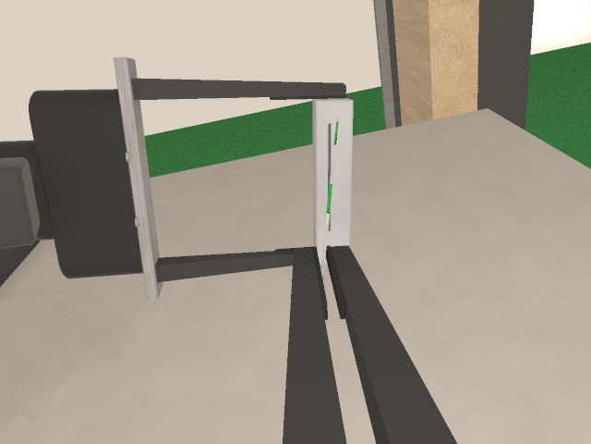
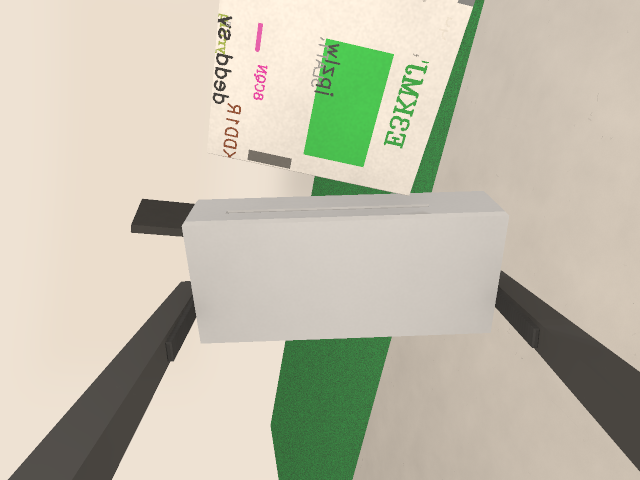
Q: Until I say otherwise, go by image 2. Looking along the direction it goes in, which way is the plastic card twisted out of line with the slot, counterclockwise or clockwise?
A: It's twisted 4° clockwise out of line.
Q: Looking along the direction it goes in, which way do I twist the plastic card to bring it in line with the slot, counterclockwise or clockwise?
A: Twist it 4° counterclockwise.
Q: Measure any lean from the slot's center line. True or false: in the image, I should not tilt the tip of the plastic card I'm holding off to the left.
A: True
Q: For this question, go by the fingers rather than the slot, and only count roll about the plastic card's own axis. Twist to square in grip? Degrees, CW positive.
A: -5°
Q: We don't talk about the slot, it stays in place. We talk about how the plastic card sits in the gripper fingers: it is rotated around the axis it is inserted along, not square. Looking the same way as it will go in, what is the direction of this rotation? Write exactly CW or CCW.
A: CW
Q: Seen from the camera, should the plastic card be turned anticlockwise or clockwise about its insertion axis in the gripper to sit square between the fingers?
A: Anticlockwise
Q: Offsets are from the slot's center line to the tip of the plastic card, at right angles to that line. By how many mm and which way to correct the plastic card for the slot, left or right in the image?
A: 5 mm right
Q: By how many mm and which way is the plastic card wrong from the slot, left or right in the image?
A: 5 mm left
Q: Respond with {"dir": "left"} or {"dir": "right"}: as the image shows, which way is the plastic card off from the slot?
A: {"dir": "left"}
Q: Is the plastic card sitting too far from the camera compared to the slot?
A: Yes
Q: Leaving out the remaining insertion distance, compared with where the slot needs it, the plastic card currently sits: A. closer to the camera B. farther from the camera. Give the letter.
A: B
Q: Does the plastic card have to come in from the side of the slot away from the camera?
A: Yes
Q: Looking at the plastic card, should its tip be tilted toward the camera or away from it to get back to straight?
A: toward
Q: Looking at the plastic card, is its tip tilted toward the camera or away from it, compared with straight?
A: away
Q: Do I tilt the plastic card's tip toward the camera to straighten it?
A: Yes.
